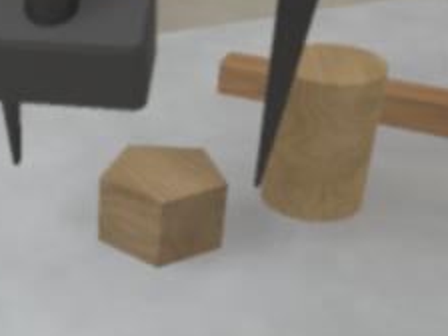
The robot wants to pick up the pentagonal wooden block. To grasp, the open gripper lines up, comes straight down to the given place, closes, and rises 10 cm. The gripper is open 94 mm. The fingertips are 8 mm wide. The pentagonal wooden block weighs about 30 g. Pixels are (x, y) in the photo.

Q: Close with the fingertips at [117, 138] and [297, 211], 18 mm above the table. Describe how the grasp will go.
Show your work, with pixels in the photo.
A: Way in: clear.
The fingers overlap it by 12 mm from their tips.
They meet a corner or a slope.
That's too steep for friction to hold.
Answer: It slips out as the fingers close.
